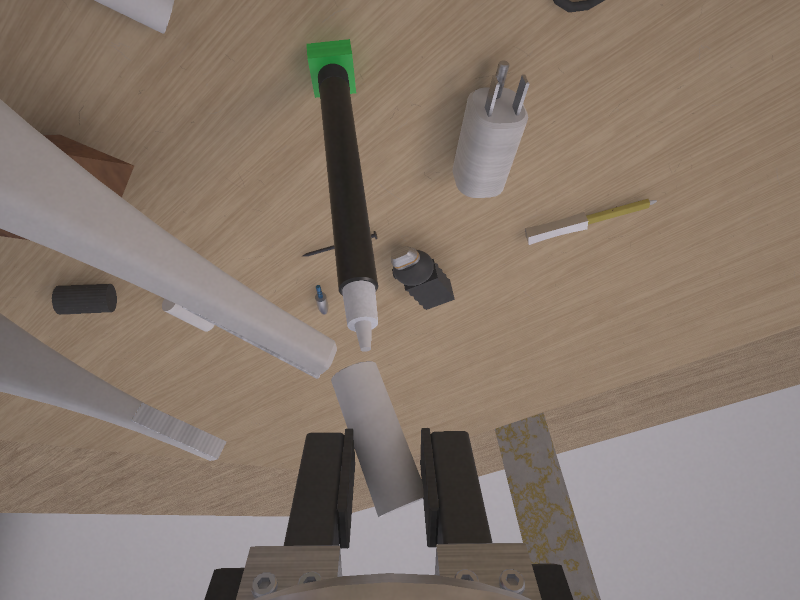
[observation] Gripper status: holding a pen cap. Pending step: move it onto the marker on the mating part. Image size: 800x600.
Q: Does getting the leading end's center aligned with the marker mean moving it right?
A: yes
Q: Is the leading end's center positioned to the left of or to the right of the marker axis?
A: left
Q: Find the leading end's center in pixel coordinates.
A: x=353, y=371
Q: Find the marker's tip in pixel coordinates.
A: x=365, y=349
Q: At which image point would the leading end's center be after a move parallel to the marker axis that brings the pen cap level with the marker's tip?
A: x=351, y=355
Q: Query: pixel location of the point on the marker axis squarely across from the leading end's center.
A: x=367, y=365
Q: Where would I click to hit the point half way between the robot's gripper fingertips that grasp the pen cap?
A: x=387, y=445
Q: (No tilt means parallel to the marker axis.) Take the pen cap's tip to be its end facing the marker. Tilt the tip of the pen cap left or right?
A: Right
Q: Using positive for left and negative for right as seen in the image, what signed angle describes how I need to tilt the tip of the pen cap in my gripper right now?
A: -14°
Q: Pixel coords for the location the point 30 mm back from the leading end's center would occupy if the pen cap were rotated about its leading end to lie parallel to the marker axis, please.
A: x=365, y=484
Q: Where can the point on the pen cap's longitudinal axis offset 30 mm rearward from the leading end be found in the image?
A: x=393, y=478
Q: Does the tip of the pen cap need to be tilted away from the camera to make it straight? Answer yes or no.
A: yes
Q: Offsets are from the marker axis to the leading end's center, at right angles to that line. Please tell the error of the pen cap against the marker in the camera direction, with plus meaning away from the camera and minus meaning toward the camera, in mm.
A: +2.9 mm
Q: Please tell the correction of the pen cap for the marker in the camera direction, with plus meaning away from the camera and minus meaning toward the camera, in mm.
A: -2.9 mm
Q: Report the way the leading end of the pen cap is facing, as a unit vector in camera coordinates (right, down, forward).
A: [-0.36, -0.84, 0.40]
